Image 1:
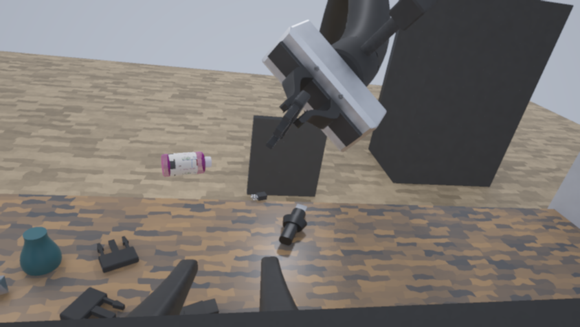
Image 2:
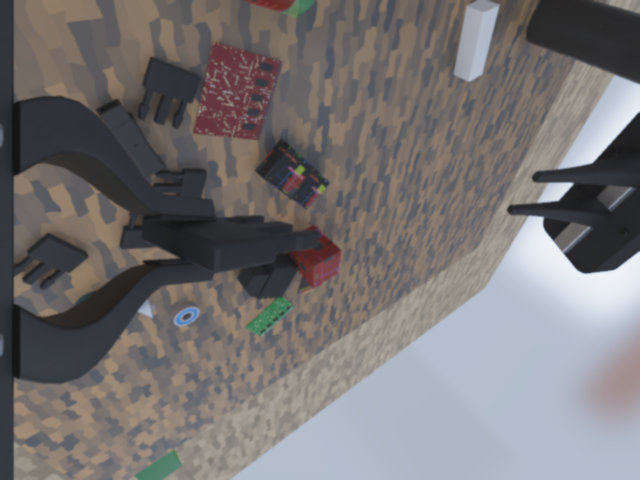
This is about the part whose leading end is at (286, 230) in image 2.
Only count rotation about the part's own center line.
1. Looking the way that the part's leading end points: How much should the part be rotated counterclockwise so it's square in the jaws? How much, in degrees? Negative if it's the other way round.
13
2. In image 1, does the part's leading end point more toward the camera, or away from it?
toward
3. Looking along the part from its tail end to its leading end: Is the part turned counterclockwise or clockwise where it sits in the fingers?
clockwise
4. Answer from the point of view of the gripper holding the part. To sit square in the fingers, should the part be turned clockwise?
no
